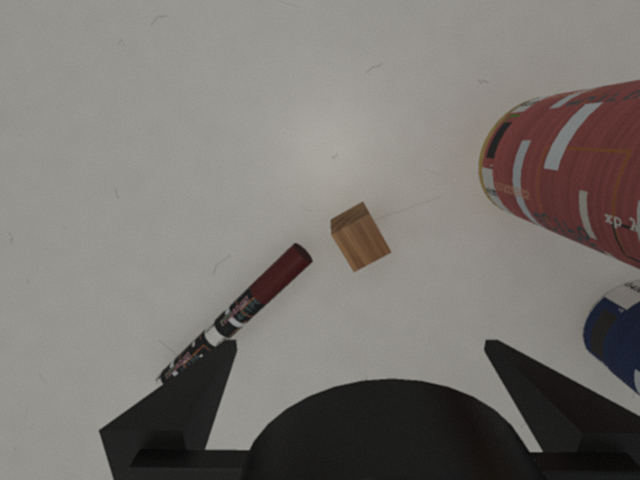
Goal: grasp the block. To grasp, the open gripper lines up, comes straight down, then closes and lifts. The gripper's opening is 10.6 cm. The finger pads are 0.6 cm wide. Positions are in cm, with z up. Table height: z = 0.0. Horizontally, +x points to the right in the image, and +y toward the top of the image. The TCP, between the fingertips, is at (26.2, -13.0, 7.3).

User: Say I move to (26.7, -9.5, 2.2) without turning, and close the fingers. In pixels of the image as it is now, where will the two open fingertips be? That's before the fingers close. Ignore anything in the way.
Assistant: (265, 233) and (459, 231)

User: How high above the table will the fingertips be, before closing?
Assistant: 2.2 cm

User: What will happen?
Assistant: It's held firmly, and lifts cleanly.
